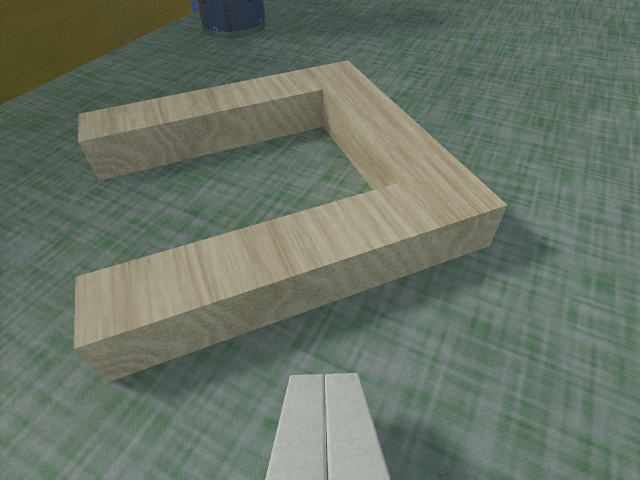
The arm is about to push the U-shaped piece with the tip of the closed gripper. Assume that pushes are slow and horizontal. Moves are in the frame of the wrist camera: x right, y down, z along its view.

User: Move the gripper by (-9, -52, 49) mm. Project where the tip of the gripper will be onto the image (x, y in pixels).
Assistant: (301, 221)

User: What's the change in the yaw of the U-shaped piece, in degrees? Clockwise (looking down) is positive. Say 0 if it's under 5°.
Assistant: 0

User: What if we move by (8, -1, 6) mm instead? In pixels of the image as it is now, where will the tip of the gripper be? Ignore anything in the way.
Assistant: (353, 393)
